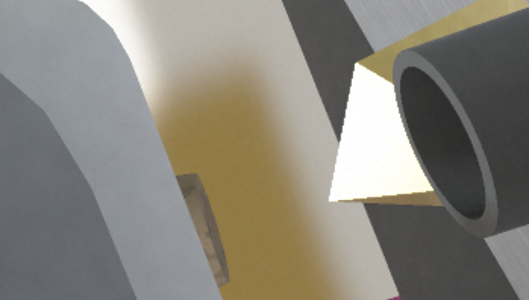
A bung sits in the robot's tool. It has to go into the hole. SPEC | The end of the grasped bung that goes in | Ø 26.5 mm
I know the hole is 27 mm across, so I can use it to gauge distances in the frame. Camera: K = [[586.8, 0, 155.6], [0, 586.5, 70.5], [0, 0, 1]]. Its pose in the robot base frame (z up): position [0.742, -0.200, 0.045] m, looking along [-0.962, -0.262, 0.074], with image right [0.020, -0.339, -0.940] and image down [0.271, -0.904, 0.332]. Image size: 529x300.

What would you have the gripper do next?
Shift the bung 2 mm toward the top of the picture and 7 mm to the near side. Then push it straight in.

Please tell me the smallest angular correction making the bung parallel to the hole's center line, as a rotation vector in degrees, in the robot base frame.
[1, 2, 0]

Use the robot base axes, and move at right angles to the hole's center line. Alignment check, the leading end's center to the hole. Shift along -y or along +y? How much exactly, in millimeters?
5 mm +y

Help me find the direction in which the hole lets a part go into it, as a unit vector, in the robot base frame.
[0.00, 0.00, -1.00]

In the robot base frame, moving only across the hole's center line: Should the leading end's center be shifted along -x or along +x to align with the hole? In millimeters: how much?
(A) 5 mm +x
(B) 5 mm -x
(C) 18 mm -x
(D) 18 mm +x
A

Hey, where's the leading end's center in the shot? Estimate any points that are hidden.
[212, 226]

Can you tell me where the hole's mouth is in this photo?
[438, 141]

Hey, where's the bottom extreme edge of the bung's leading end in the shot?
[229, 281]

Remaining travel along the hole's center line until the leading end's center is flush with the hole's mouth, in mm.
41 mm

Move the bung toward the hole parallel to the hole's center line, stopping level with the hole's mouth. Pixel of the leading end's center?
[430, 154]

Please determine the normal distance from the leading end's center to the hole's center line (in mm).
7
